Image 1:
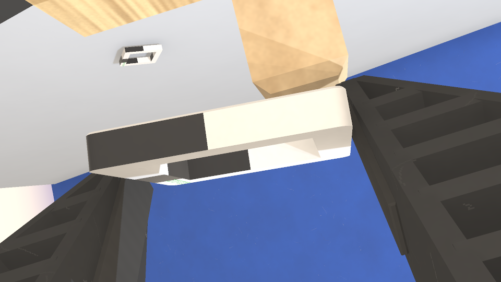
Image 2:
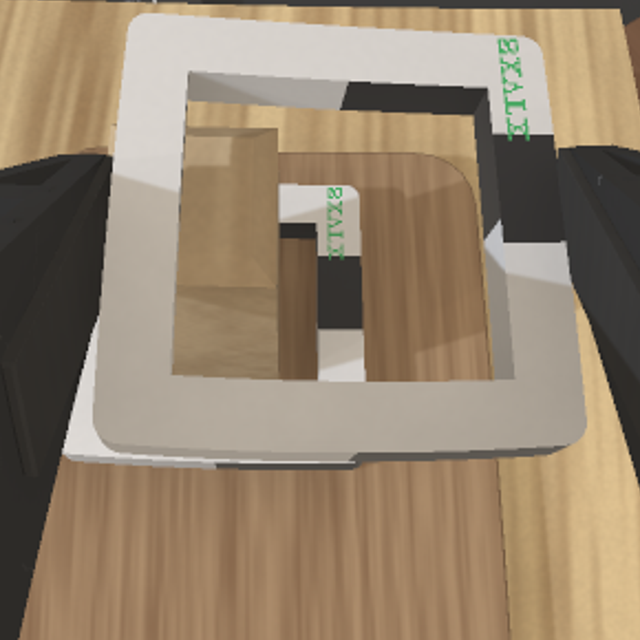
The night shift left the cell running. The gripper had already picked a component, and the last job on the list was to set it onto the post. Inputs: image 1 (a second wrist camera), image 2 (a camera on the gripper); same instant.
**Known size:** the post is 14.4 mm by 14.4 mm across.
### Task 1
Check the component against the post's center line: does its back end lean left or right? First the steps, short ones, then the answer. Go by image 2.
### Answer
Leading end at (334,245)
10 mm back along its center line: (354,194)
If it were straight, that would be at (341,189)
The difference has a component of 12.9 px right
At about 15.27 px/mm, that's 12.9 / 15.27 = 0.8 mm
Its back end leans asin(0.8 / 10) = 5° that way, so its leading end points left
Final answer: Right

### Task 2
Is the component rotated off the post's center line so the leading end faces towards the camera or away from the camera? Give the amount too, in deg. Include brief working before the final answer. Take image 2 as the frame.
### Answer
Leading end at (334,245)
10 mm back along its center line: (354,194)
If it were straight, that would be at (341,189)
The difference has a component of 5.6 px towards the camera
At about 13.8 px/mm, that's 5.6 / 13.8 = 0.4 mm
Its back end leans asin(0.4 / 10) = 2° that way, so its leading end points away from the camera
Final answer: Away, 2 deg

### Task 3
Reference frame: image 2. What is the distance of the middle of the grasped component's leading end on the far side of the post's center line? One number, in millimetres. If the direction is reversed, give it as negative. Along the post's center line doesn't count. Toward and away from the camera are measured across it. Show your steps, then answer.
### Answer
Image 2: leading end at (334,245), post at (187,193)
Image 1: leading end at (236,131), post at (306,91)
Let g be the gap along the axis, d the offset away from image 2's camera, and s the offset to the right in image 2
s ≈ 11.1 mm
In image 2 it looks -5.9 mm out along the axis: 0.42 g + 0.89 d - 0.14 s = -5.9
In image 1 it looks 2.9 mm out along the axis: 0.98 g + 0.21 d + 0.02 s = 2.9
Solving: g = 4.2 mm, d = -6.9 mm
Final answer: -6.9

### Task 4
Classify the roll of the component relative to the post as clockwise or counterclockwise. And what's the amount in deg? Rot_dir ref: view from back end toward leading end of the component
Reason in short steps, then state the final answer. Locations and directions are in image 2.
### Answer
Across its leading end, its midline runs from (112,232) to (545,248)
Matched to the post, that would run from (112,232) to (545,248)
So it's rolled about 0°
Final answer: 0 deg

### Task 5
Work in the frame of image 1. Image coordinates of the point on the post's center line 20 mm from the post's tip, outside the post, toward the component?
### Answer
(339,215)

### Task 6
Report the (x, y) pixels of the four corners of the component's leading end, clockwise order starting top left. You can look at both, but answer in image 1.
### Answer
(80,133), (345,83), (345,129), (169,160)

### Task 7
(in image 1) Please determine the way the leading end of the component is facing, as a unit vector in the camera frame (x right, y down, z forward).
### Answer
[-0.15, -0.98, 0.17]

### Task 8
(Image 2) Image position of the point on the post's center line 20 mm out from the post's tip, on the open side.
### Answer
(163,61)

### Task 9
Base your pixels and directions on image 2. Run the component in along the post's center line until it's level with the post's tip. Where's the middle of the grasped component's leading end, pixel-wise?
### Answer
(332,265)

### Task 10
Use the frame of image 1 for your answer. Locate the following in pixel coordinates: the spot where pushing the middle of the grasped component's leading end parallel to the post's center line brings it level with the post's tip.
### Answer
(229,104)
